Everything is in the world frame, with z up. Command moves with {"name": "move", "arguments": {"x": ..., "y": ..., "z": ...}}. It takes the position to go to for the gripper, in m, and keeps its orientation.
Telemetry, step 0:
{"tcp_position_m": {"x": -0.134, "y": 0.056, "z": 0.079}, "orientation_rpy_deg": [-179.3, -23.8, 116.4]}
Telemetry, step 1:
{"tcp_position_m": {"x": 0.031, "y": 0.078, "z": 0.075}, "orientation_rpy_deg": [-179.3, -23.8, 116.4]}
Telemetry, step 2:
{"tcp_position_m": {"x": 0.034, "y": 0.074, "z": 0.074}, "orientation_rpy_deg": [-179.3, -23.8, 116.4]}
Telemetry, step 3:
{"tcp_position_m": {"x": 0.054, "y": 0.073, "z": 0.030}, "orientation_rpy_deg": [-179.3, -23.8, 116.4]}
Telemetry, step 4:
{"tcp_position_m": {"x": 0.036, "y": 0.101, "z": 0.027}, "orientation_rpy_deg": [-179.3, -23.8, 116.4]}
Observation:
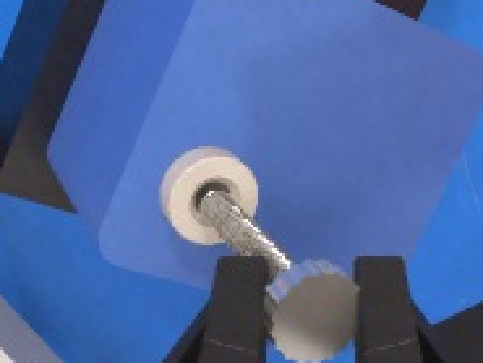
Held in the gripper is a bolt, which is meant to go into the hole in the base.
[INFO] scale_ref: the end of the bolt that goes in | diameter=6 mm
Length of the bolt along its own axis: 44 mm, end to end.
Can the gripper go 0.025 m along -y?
{"name": "move", "arguments": {"x": 0.036, "y": 0.076, "z": 0.027}}
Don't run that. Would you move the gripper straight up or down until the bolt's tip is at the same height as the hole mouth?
{"name": "move", "arguments": {"x": 0.036, "y": 0.101, "z": 0.026}}
